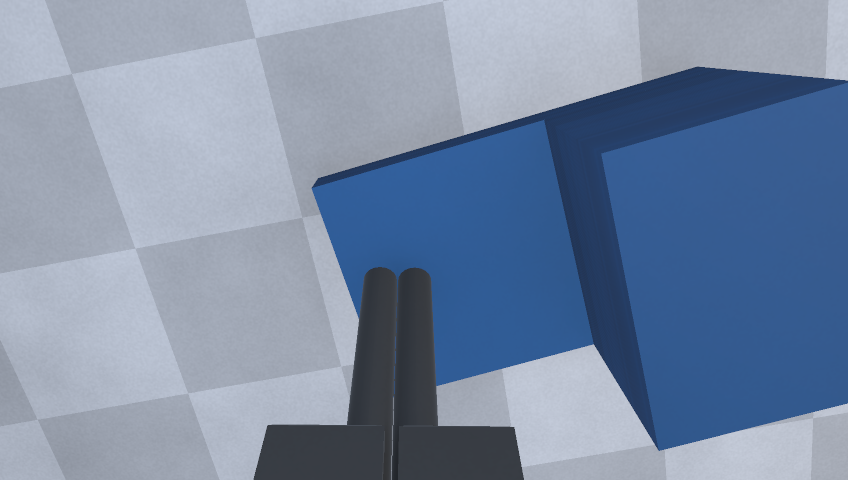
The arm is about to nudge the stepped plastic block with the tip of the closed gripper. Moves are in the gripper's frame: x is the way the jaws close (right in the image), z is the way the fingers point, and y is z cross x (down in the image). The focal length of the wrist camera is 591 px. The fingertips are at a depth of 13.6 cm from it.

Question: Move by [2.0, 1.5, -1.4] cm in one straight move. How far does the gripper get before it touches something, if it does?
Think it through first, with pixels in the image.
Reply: Path of the gripper's tip: [397, 289] to [483, 381]
Height above the table: 1.2 cm to 2.3 cm
Nothing is in the way.
Answer: All the way
